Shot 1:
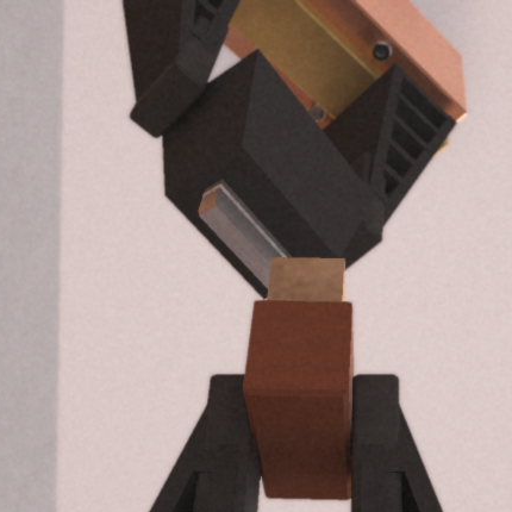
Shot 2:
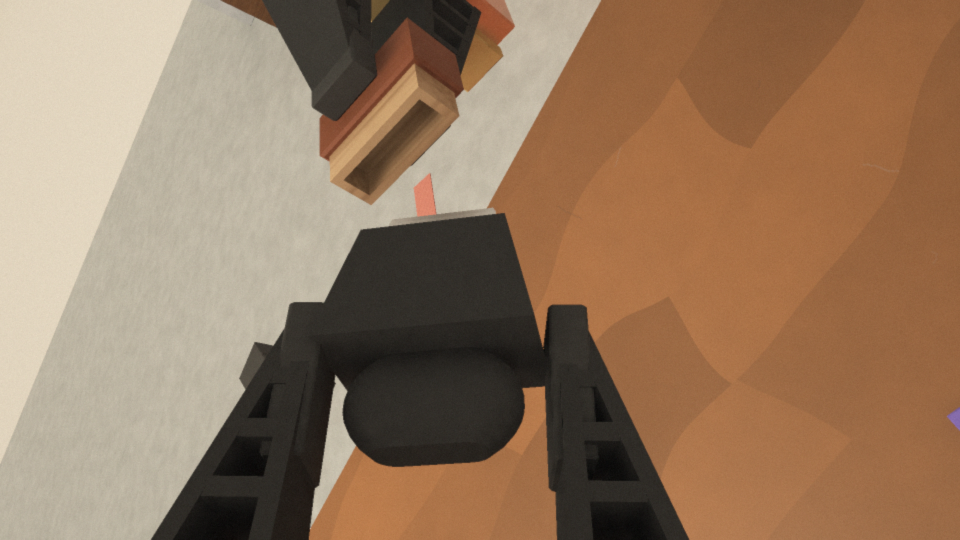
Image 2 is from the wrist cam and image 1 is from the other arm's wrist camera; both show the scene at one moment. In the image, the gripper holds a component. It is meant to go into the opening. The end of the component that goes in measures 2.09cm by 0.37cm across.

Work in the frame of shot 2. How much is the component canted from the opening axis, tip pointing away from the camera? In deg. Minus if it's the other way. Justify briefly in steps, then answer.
Tip at (444, 219)
30 mm back along its center line: (436, 353)
If it were straight, that would be at (465, 337)
The difference has a component of 15.6 px further from the camera
At about 3.76 px/mm, that's 15.6 / 3.76 = 4.1 mm
Its back end leans asin(4.1 / 30) = 8° that way, so its tip points nearer to the camera
Final answer: -8
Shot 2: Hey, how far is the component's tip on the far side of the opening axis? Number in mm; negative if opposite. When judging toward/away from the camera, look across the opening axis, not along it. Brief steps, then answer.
Shot 2: tip at (444, 219), opening at (393, 149)
Shot 1: tip at (247, 253), opening at (313, 316)
Let g be the gap along the axis, d the offset away from shot 2's camera, and s the offset to the right in shot 2
s ≈ 7.8 mm
In shot 2 it looks 14.2 mm out along the axis: 0.58 g + 0.81 d - 0.04 s = 14.2
In shot 1 it looks 9.5 mm out along the axis: 0.79 g - 0.46 d + 0.4 s = 9.5
Solving: g = 13.1 mm, d = 8.6 mm
Final answer: 8.6
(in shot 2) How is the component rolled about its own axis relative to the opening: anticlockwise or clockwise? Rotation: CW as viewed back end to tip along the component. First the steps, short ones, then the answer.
Across its tip, its midline runs from (395, 225) to (494, 213)
Matched to the opening, that would run from (411, 241) to (479, 195)
So it's rolled about 35° clockwise
Final answer: Clockwise
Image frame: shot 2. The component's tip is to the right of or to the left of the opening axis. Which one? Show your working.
Tip at (444, 219), opening at (393, 149)
Gap along the axis ≈ 12.9 mm
Pushed straight in, it lands at (437, 178)
Its miss has a component of 38.9 px to the right
Scale that way ≈ 4.97 px/mm
Offset = 38.9 / 4.97 = 7.8 mm
Final answer: Right
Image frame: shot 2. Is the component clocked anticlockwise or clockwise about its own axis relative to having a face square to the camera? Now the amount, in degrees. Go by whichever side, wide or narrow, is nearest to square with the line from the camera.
16° anticlockwise
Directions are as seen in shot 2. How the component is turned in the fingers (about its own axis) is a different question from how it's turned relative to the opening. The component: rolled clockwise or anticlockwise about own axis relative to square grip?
Anticlockwise
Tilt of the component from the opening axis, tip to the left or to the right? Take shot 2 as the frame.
Right
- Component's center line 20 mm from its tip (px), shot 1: (263, 189)
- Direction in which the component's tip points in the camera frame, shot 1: [-0.04, 0.64, -0.76]
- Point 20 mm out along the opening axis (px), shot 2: (401, 215)
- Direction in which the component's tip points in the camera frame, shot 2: [0.02, -0.80, 0.59]
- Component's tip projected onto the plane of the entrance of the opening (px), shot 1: (238, 315)
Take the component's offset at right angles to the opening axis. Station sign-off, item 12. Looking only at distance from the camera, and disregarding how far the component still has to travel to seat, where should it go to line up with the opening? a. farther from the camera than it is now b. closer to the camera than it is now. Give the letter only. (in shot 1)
b
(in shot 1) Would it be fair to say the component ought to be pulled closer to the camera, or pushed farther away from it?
pulled
